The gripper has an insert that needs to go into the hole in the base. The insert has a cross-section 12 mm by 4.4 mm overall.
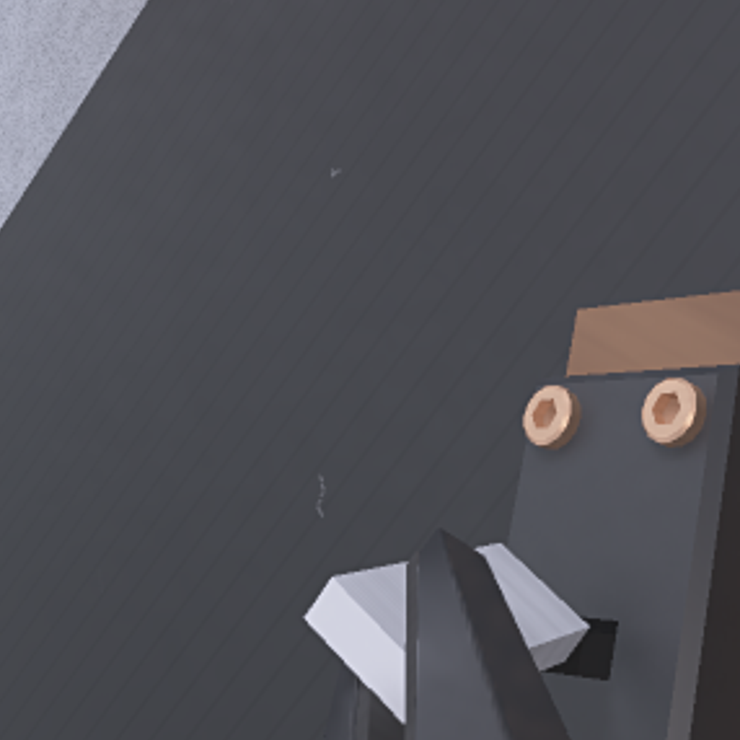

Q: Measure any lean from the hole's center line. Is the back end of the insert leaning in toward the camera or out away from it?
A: toward
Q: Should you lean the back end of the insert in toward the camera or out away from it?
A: away
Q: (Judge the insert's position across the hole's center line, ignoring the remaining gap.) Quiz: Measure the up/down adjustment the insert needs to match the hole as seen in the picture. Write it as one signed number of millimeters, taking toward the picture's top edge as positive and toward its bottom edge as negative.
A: -3.0 mm
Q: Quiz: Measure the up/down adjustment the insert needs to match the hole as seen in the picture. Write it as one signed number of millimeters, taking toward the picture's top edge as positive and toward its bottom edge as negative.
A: -3.0 mm
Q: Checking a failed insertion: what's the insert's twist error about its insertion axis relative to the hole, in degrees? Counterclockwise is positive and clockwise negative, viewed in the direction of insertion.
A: -37°
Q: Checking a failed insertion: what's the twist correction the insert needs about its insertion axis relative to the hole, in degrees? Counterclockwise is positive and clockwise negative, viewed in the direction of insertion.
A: 37°
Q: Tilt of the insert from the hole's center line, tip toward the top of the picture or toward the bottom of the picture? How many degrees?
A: up, 15°
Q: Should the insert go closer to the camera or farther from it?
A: Farther
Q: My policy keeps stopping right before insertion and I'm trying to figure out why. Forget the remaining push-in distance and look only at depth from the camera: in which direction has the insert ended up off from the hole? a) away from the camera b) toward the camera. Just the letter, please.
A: b
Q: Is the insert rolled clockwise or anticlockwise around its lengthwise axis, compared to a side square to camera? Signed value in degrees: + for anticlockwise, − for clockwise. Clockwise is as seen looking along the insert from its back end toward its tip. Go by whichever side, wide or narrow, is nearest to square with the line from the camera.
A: 34
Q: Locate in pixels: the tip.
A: x=531, y=601
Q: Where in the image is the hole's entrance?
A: x=563, y=644
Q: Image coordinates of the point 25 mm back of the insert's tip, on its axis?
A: x=397, y=640
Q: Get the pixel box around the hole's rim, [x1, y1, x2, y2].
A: [511, 611, 618, 681]
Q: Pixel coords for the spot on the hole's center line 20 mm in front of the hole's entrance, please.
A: x=418, y=600
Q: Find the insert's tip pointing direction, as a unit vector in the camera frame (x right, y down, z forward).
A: [0.51, 0.09, 0.85]
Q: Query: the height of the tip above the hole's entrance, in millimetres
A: 6.7 mm
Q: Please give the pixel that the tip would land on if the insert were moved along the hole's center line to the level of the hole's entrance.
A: x=577, y=616
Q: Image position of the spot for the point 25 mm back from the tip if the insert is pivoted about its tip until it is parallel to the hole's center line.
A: x=337, y=537
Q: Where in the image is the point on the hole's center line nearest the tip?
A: x=517, y=630
